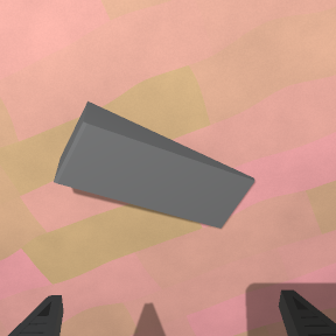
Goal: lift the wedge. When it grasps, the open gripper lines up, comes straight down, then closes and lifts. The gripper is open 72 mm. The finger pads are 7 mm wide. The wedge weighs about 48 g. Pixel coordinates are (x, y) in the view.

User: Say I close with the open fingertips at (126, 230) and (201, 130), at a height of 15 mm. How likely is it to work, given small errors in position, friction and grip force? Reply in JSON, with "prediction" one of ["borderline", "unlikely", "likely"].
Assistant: {"prediction": "borderline"}
